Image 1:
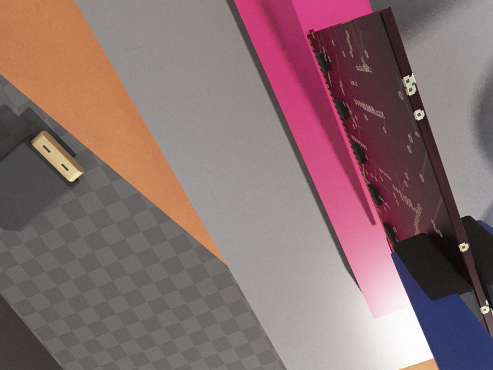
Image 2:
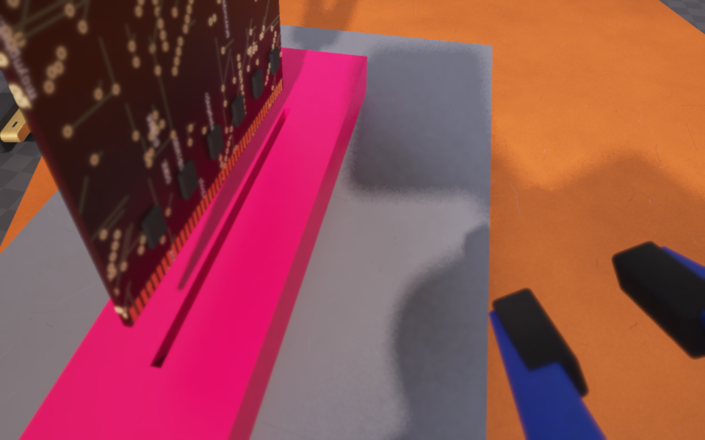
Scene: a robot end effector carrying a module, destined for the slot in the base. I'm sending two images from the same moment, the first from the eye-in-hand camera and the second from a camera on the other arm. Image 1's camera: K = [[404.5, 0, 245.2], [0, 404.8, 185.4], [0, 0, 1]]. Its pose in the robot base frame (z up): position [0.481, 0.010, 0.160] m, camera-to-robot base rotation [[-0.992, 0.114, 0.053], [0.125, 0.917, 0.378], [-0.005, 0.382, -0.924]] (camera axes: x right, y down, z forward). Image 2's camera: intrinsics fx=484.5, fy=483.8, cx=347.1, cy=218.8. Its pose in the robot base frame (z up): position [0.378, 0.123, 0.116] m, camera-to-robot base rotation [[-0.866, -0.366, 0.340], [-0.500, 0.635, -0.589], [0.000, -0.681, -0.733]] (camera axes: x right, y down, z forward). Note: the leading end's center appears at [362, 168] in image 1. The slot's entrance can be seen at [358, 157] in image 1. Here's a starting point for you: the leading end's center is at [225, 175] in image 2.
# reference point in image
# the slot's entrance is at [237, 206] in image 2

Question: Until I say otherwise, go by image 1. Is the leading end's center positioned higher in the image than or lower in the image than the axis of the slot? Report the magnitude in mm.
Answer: 0 mm
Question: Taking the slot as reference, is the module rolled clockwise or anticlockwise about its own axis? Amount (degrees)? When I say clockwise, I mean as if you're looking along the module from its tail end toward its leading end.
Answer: 0 deg
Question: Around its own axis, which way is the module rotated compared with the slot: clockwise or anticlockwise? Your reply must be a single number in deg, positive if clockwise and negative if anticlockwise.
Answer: 0
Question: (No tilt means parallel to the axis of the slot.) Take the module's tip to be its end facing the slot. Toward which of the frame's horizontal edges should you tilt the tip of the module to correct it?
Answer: Toward the top edge
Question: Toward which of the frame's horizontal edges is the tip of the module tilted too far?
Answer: Toward the bottom edge
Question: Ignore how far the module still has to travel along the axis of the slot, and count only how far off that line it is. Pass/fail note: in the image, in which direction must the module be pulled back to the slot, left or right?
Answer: Right
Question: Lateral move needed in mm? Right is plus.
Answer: 1 mm
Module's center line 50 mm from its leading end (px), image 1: [426, 233]
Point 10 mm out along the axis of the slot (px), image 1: [366, 167]
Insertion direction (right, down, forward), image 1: [0.01, -0.38, 0.92]
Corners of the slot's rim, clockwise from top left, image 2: [283, 110], [290, 111], [164, 361], [153, 359]
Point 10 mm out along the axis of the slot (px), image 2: [230, 178]
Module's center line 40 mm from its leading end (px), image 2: [198, 12]
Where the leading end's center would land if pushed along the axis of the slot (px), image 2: [232, 205]
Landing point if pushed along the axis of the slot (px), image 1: [354, 158]
